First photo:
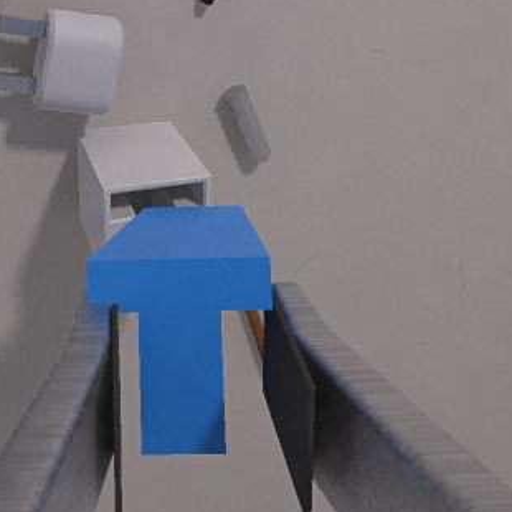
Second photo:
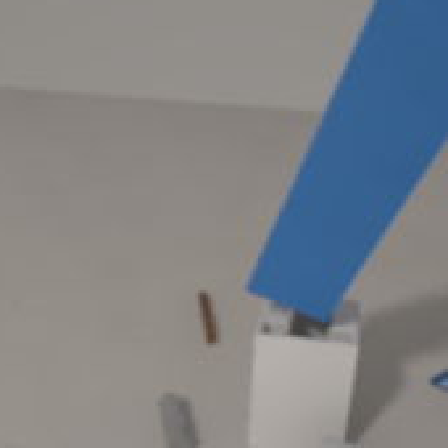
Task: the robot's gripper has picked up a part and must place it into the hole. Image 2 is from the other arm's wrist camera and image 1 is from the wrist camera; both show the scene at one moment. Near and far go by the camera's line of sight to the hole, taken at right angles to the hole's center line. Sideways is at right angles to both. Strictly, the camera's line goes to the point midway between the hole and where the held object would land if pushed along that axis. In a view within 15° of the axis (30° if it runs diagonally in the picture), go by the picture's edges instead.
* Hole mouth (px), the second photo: (310, 316)

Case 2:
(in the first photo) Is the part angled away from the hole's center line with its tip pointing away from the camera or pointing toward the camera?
Away

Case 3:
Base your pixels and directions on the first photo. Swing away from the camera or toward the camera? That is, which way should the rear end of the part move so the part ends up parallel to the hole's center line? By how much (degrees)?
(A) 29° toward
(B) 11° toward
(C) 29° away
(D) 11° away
C
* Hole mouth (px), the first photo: (158, 232)
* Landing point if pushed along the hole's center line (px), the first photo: (180, 232)

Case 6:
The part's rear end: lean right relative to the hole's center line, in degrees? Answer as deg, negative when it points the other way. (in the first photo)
-5

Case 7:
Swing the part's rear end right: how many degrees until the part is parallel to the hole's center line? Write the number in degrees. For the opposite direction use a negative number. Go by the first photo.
5

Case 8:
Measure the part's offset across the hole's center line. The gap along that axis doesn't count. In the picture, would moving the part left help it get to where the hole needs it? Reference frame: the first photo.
Yes

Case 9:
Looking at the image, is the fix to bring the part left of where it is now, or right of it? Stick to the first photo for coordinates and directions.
The fix is to bring it left.
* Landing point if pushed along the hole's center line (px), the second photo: (291, 313)
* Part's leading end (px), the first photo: (194, 256)
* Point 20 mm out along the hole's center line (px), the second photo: (315, 271)
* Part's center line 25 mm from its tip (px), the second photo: (317, 233)

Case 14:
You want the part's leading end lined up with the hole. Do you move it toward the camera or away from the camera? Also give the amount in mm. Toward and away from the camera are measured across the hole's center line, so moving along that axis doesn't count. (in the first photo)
Toward, 4.5 mm

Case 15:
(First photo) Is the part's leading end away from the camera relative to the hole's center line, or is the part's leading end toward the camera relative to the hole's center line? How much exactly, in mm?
Away, 4.5 mm
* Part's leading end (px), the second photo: (294, 275)
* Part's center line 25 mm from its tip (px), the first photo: (192, 266)
